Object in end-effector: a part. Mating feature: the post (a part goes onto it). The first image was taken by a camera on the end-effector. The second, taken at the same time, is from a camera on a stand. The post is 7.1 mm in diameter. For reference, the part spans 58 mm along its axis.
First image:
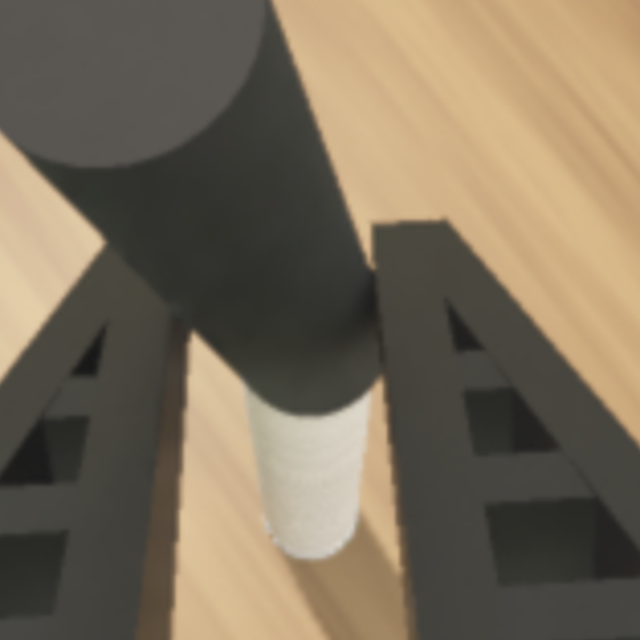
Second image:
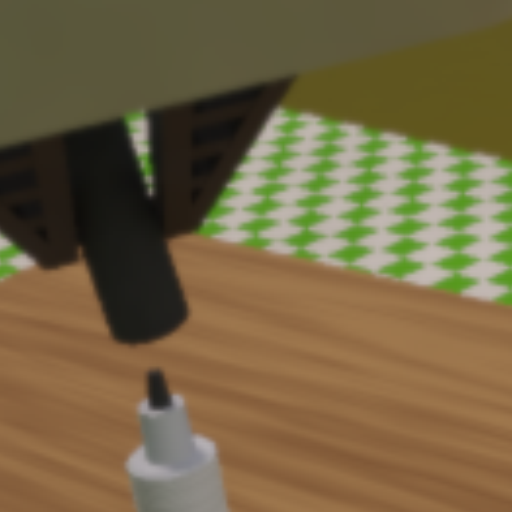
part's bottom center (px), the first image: (311, 339)
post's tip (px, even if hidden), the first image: (304, 250)
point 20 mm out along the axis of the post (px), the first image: (302, 146)
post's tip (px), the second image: (154, 371)
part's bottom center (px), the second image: (150, 323)
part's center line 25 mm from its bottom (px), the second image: (92, 155)
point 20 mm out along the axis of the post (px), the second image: (126, 237)
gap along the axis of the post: 11.2 mm
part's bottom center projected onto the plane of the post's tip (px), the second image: (166, 400)
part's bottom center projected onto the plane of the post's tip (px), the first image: (312, 381)
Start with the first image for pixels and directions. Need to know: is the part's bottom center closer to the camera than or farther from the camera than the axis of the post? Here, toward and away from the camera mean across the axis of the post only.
closer
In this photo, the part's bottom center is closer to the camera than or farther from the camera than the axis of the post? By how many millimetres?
closer, 10.2 mm
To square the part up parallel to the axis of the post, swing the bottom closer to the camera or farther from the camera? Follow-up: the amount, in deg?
closer, 5.1°
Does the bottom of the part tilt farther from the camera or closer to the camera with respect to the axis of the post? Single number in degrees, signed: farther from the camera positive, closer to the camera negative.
5.1
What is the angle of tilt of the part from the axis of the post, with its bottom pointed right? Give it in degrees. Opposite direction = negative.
6.7
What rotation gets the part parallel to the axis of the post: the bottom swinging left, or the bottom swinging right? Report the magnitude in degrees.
left, 6.7°
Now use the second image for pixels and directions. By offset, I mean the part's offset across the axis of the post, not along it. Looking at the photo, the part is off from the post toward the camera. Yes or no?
Yes
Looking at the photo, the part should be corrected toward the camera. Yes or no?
No
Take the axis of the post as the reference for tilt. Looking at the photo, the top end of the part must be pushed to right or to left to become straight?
right
